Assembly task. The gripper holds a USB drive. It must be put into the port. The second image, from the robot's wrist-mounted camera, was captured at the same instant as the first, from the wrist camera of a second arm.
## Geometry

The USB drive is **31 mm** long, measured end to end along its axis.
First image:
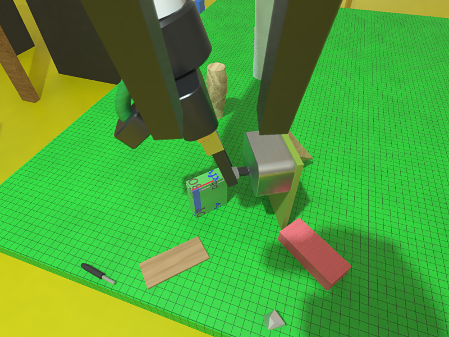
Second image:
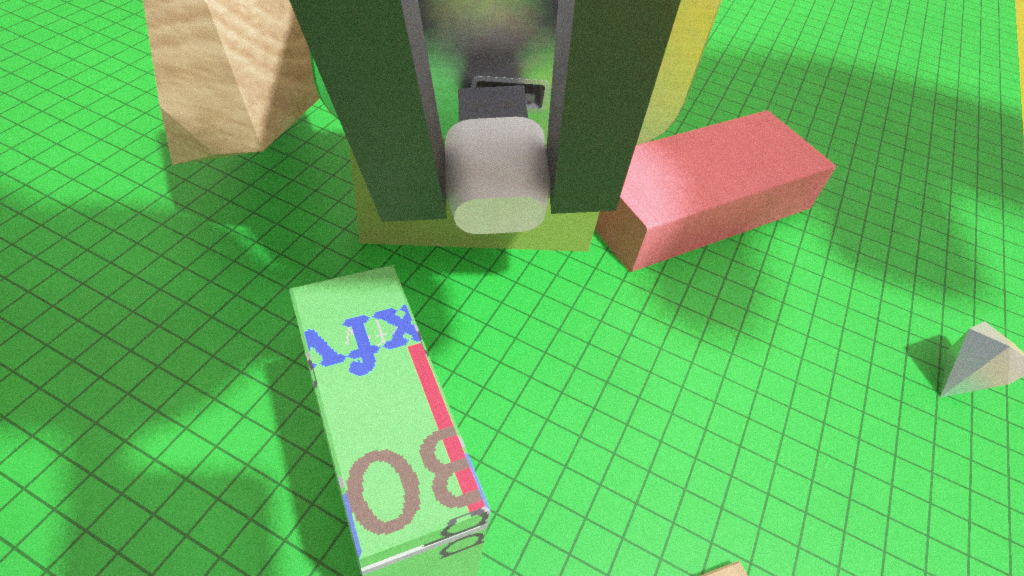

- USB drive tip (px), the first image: [247, 170]
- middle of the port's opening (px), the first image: [249, 172]
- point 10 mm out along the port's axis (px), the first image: [241, 173]
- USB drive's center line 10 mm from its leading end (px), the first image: [239, 172]
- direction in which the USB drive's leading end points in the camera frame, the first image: [0.98, -0.17, 0.12]
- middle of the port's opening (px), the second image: [509, 95]
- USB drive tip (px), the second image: [491, 96]
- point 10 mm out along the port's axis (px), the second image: [512, 127]
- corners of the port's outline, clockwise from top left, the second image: [476, 80], [545, 84], [541, 108], [474, 104]
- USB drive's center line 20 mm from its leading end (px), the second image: [496, 169]
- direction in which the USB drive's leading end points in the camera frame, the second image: [-0.06, -0.78, 0.62]
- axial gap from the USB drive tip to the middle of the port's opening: 1.3 mm
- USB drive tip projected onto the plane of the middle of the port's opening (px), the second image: [491, 92]
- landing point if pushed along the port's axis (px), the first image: [248, 170]
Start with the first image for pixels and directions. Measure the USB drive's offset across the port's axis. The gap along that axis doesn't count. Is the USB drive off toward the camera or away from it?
away
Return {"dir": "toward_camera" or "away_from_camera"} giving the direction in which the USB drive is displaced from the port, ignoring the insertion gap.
{"dir": "away_from_camera"}
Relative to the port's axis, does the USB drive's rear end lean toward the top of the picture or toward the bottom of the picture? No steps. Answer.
down
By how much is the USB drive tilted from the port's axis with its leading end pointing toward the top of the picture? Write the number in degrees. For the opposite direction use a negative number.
+2
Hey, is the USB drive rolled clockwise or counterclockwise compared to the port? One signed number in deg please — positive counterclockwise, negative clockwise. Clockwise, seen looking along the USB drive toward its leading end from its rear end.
+7
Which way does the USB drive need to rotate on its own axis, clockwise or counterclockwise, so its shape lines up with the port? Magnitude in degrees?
7 deg clockwise
